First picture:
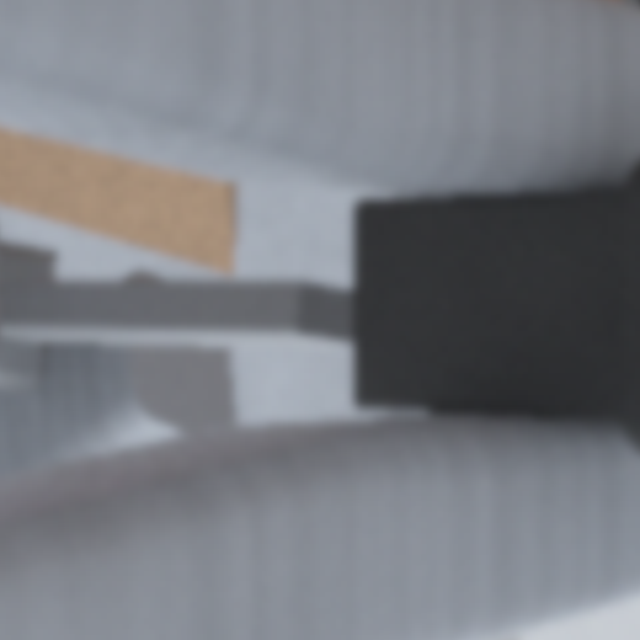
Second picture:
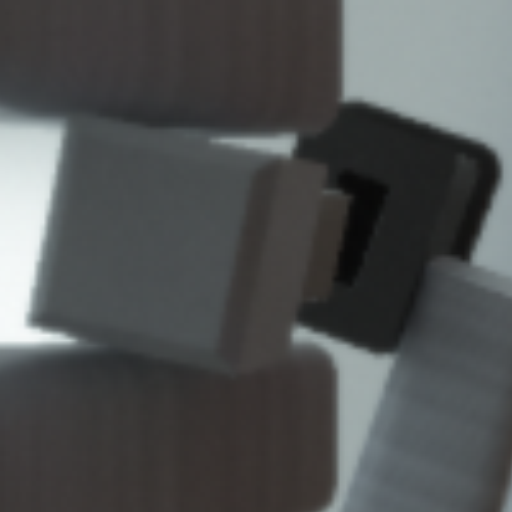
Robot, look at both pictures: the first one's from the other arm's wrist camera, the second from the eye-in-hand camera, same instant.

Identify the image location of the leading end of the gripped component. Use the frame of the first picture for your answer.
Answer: (345, 315)
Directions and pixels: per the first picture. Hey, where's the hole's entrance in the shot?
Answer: (455, 304)
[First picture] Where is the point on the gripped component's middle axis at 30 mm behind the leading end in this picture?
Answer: (51, 312)
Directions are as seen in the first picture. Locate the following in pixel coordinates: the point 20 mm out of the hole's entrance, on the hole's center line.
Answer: (233, 303)
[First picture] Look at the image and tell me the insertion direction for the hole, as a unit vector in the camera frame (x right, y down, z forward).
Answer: [0.71, 0.03, -0.70]
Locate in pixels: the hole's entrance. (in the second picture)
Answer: (348, 228)
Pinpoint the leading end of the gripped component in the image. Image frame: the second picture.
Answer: (317, 242)
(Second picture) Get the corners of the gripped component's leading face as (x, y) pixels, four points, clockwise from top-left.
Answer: (306, 185), (351, 195), (329, 299), (284, 289)
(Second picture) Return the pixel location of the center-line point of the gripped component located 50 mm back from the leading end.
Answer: (162, 242)
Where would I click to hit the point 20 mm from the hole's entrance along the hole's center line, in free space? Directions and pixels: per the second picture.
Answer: (306, 226)
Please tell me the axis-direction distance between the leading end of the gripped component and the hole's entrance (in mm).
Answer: 7.9 mm
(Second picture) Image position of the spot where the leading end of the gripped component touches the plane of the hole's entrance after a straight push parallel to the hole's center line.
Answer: (333, 242)
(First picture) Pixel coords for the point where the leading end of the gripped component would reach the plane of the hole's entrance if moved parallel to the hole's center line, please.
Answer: (438, 316)
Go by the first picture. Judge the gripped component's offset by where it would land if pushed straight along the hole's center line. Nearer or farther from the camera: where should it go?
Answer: farther
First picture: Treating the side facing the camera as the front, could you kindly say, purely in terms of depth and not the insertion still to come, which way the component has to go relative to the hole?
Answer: Toward the back
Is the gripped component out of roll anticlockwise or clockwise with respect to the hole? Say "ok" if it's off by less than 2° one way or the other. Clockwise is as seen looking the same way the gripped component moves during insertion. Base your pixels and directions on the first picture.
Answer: anticlockwise
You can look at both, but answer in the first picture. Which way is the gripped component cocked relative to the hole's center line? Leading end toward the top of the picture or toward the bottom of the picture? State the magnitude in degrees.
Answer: 0°
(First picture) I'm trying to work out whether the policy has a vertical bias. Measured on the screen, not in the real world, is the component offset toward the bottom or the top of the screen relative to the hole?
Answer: Bottom
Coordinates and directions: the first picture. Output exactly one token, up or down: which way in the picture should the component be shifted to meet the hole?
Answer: up
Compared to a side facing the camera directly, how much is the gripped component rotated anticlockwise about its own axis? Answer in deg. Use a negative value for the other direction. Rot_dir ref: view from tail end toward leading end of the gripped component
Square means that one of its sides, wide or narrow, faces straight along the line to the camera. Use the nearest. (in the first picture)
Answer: 8
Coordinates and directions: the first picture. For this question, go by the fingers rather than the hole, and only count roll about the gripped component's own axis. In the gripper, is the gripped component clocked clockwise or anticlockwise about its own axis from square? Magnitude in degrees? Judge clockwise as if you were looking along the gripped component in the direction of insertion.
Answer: clockwise, 11°
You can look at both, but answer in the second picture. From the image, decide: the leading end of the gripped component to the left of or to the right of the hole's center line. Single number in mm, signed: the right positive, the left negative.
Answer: -1.1
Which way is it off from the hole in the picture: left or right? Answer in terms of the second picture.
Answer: Left
